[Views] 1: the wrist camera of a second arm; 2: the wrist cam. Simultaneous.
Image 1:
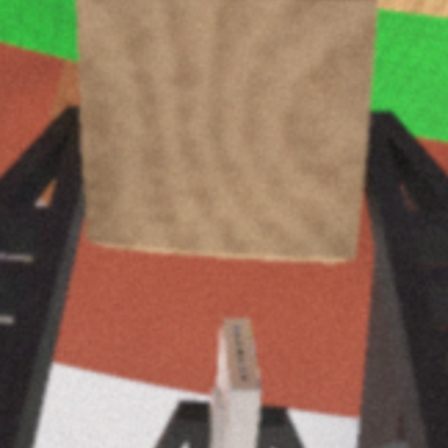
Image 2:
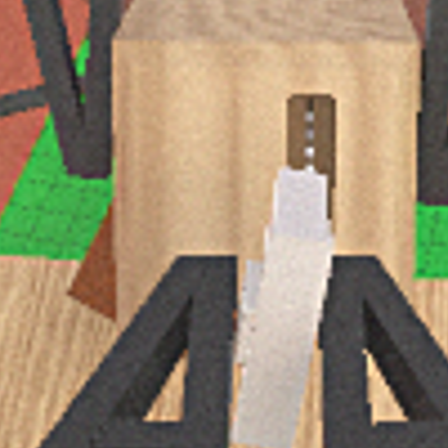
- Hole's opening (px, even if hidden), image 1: [265, 210]
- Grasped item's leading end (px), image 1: [240, 351]
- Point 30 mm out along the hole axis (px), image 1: [257, 369]
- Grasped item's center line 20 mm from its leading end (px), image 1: [233, 439]
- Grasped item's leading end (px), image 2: [286, 256]
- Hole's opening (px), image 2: [310, 173]
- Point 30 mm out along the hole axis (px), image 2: [316, 268]
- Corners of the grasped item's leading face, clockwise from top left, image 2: [279, 165], [328, 174], [294, 342], [246, 334]
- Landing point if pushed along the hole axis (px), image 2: [286, 173]
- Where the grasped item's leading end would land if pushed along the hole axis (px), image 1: [246, 208]
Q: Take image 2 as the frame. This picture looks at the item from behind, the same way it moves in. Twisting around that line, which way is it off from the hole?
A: Clockwise.
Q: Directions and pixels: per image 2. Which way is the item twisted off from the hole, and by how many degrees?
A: Clockwise, 10°
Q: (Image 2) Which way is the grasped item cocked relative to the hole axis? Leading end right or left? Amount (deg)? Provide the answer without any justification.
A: Right, 1°
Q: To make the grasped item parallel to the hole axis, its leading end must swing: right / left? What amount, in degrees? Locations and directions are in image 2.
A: Left, 1°
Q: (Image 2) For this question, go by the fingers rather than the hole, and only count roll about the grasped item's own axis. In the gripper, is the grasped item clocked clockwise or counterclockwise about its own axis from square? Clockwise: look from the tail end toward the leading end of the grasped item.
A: Clockwise
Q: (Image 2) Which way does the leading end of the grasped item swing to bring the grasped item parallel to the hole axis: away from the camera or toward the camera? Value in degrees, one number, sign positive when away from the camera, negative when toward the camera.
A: 0
